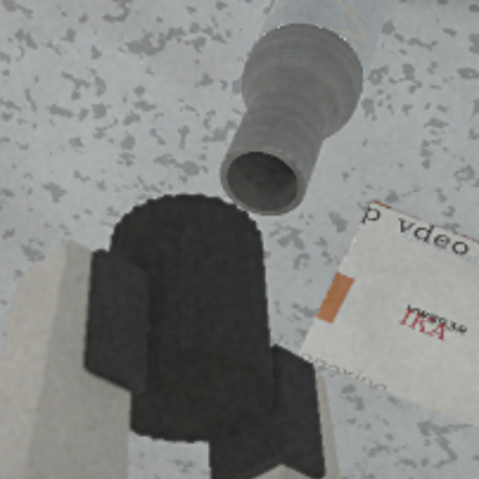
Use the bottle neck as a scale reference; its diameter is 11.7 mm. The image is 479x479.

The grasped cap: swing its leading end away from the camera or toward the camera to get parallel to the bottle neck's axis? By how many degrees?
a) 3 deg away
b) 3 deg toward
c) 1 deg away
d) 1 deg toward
a
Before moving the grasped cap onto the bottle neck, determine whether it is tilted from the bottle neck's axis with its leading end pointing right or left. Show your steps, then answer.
Leading end at [186, 245]
20 mm back along its center line: [187, 385]
If it were straight, that would be at [132, 363]
The difference has a component of 58.7 px right
At about 9.25 px/mm, that's 58.7 / 9.25 = 6.3 mm
Its tail end leans asin(6.3 / 20) = 18° that way, so its leading end points left
So: left
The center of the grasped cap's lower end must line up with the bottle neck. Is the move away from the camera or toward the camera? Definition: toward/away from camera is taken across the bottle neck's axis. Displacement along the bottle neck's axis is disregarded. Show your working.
Leading end at [186, 245], bottle neck at [262, 182]
Gap along the axis ≈ 14.1 mm
Pushed straight on, it lands at [217, 178]
Its miss has a component of 14.1 px away from the camera
Scale that way ≈ 5.86 px/mm
Offset = 14.1 / 5.86 = 2.4 mm
So: toward
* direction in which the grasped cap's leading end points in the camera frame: [0.00, -0.73, 0.69]
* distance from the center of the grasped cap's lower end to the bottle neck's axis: 6.1 mm
